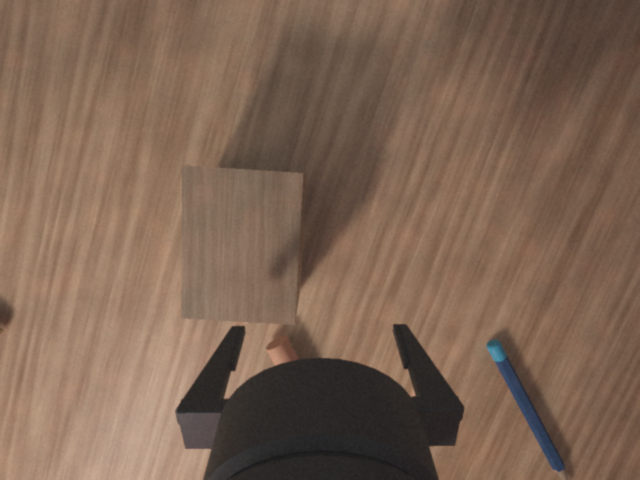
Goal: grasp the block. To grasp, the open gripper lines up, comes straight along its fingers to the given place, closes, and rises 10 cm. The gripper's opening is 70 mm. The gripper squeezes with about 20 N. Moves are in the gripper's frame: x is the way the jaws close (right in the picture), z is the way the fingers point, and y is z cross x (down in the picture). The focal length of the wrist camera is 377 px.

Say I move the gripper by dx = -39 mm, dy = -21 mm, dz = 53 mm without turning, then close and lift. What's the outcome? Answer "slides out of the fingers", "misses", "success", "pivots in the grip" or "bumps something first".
success
